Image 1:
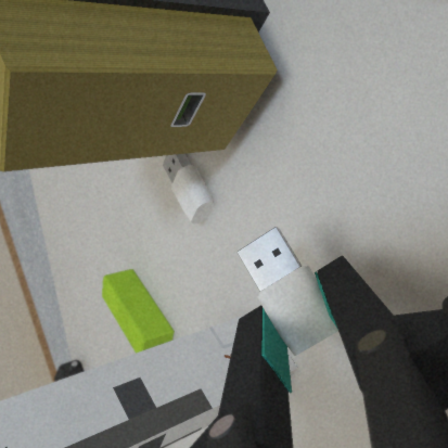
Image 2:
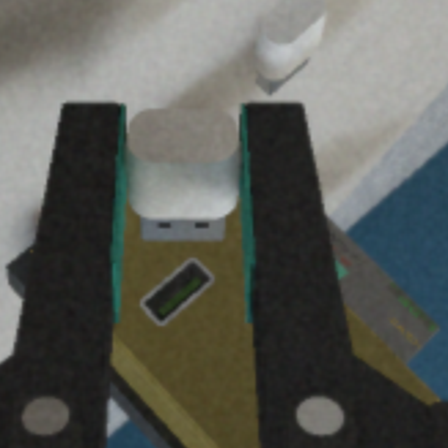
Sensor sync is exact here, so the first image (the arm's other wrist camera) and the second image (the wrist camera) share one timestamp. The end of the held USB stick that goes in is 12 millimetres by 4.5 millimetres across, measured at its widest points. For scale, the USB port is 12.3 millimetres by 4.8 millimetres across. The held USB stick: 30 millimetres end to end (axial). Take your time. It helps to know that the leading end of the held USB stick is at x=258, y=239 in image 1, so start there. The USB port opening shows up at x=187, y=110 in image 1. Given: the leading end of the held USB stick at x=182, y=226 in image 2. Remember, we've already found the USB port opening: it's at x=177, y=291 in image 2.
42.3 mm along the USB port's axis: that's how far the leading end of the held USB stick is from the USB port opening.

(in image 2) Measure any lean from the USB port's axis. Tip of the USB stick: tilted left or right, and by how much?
Right by 6°

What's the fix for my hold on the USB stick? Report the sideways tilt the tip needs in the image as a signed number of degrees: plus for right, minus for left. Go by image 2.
-6°

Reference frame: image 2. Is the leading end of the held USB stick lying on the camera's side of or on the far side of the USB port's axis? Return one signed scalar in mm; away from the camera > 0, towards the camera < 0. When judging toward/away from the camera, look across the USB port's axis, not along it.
-2.9

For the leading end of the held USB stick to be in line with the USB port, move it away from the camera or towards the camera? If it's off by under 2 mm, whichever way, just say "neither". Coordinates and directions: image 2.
Away

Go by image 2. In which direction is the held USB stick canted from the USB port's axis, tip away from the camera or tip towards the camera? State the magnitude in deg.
Towards, 2 deg

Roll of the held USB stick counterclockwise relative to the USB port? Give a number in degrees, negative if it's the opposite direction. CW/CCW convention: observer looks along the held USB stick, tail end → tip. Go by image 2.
-43

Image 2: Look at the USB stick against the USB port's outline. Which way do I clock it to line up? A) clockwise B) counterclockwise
B
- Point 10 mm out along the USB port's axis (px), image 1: x=202, y=141
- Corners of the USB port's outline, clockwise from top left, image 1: x=187, y=94, x=203, y=94, x=187, y=124, x=172, y=125
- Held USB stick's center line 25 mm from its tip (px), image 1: x=308, y=325
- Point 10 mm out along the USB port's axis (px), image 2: x=182, y=275
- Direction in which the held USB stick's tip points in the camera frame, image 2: [0.00, 0.44, 0.90]
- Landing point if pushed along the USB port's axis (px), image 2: x=162, y=303
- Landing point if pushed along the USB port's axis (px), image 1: x=192, y=101

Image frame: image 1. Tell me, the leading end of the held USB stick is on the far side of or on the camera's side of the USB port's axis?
Camera's side

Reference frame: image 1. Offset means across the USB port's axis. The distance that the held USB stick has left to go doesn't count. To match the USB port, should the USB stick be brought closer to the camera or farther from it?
Farther

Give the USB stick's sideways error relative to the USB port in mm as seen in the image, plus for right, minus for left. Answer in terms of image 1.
+2.3 mm

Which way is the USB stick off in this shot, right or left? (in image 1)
It's off to the right.
